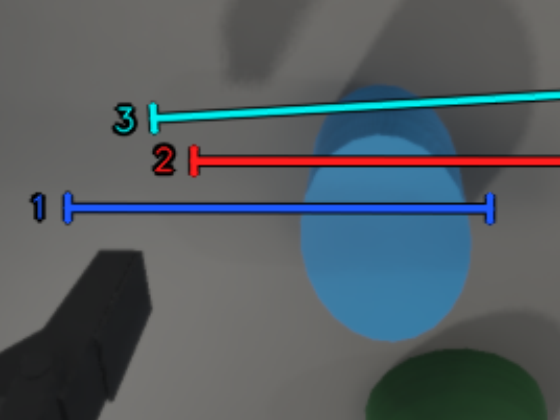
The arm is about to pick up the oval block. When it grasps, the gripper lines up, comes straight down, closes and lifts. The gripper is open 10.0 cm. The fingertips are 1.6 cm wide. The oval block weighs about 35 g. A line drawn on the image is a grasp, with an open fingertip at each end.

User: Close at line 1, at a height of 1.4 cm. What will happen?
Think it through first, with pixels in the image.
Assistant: Open fingertips: (67, 207) and (490, 208)
Way in: clear.
The fingers overlap it by 1.0 cm from their tips.
Width at the pads: 3.7 cm
Once gripped, the pads press on it head-on.
Weight: about 35 g
Center of mass: (385, 212), 0.3 cm horizontally from the middle of where it's gripped
The pads can hold that.
Answer: It's held firmly, and lifts cleanly.
